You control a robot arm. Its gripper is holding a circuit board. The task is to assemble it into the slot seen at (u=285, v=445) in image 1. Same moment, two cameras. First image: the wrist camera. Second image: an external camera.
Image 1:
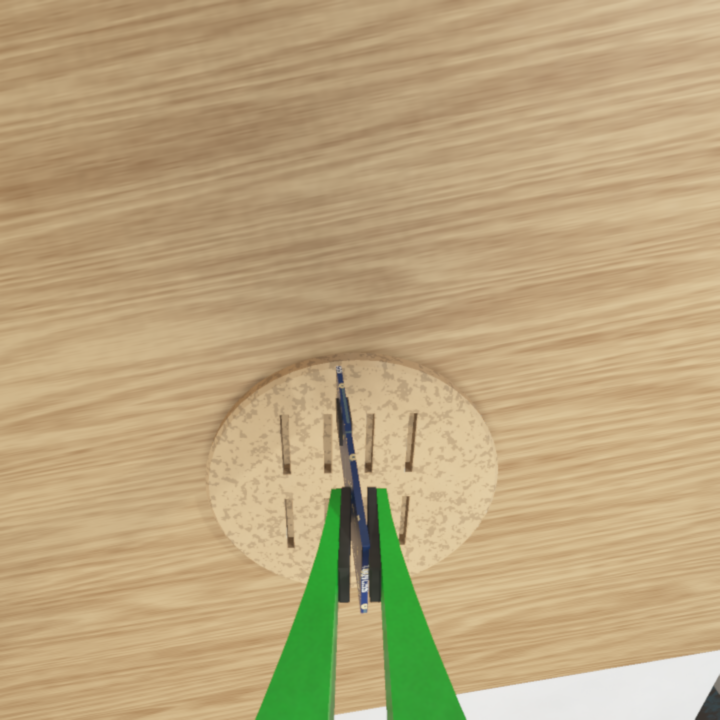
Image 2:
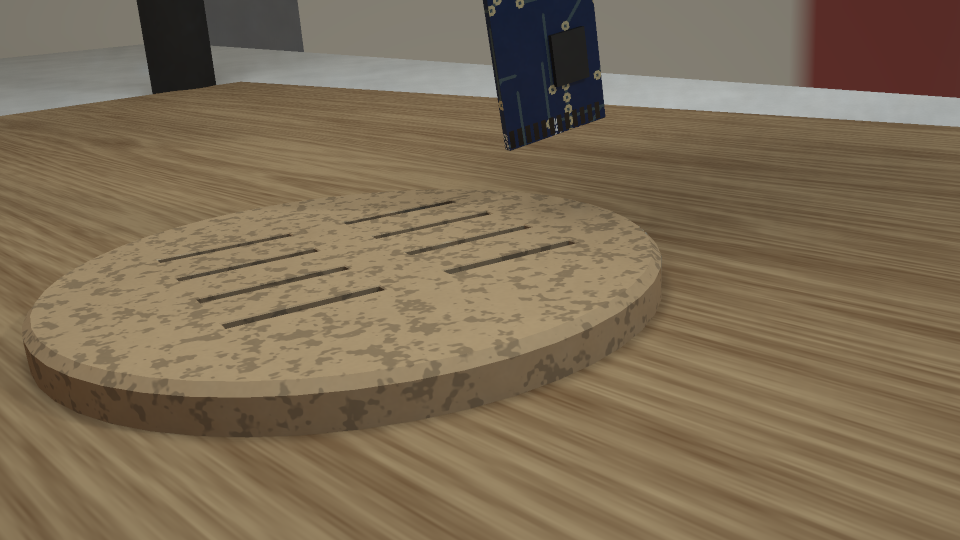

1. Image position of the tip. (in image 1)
(339, 398)

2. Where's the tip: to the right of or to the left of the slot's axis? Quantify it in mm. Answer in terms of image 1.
16.8 mm right

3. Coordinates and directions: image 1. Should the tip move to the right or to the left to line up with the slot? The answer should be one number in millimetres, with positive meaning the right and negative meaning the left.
-16.8

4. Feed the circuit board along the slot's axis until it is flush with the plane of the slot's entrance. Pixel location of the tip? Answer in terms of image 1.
(338, 375)

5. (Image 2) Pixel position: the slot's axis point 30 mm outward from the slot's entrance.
(387, 70)

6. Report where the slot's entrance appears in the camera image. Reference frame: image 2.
(401, 211)

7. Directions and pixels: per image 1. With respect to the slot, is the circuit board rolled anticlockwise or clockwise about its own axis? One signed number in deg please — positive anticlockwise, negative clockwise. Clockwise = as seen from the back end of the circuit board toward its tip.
1.5

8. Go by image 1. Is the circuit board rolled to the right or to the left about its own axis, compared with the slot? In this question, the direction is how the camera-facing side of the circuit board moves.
Left

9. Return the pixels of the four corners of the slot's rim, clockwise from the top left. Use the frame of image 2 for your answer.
(342, 221), (451, 199), (457, 201), (347, 224)

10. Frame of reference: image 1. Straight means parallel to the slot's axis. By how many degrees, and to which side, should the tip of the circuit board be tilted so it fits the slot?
4.4° to the right

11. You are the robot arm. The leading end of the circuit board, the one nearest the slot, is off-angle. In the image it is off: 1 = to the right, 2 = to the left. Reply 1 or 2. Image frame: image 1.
2

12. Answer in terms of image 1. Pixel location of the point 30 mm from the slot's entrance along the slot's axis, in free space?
(278, 506)

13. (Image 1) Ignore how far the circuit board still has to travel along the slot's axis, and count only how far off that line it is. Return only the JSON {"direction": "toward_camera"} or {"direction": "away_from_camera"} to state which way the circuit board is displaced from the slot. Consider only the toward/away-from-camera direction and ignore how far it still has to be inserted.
{"direction": "toward_camera"}

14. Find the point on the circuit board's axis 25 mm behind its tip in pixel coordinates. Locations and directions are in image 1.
(347, 458)

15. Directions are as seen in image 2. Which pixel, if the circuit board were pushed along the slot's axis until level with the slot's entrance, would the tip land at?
(560, 202)

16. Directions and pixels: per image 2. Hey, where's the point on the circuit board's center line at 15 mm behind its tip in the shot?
(547, 62)

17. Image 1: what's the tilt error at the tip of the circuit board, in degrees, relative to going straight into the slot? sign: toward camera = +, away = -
+7.5°

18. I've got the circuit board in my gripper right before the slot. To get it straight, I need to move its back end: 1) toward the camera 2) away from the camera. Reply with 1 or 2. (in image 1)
1

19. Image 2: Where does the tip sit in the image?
(556, 133)

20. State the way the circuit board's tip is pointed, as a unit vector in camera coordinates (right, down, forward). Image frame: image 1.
[-0.12, -0.57, 0.81]

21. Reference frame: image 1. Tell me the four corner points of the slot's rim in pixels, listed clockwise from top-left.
(279, 415), (287, 415), (290, 474), (283, 474)

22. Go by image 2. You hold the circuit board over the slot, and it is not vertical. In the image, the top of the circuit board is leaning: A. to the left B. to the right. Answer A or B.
A

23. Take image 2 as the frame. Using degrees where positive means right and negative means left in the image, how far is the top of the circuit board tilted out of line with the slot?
-4.8°

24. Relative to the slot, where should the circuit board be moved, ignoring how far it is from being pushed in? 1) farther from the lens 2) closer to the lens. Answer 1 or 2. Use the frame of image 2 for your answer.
1
